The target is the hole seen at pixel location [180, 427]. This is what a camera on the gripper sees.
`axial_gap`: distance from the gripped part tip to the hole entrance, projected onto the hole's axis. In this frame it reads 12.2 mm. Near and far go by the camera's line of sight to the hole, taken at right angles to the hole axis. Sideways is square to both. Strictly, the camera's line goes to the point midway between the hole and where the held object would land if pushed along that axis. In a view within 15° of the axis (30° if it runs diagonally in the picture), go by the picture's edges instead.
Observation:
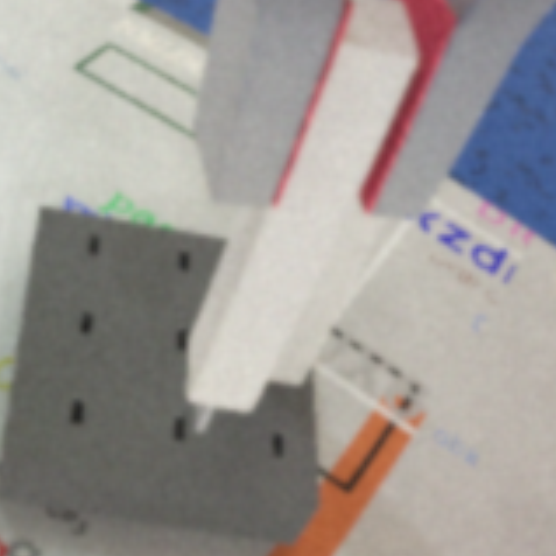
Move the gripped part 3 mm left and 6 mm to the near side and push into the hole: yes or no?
No. That move goes the wrong way. Shift the gripped part 3 mm left and 6 mm to the far side. Then slide it straight in.

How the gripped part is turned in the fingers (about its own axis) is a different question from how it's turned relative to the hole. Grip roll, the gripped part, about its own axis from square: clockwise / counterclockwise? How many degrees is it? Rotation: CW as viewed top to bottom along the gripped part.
Unclear from this view: probably between 38° clockwise and 1° counterclockwise. I'd look again from closer, or from another side.

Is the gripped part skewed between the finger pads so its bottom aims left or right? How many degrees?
0°

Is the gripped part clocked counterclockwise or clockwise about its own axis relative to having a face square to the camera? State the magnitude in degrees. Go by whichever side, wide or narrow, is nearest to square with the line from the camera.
Hard to tell from this view: somewhere between 1° clockwise and 38° counterclockwise. I'd look again from closer, or from another side.

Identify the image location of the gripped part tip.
[199, 420]

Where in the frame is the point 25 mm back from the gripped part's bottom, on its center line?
[241, 326]

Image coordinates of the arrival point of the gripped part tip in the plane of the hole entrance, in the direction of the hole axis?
[181, 459]

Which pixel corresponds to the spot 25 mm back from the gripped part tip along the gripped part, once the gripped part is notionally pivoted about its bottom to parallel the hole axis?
[241, 325]
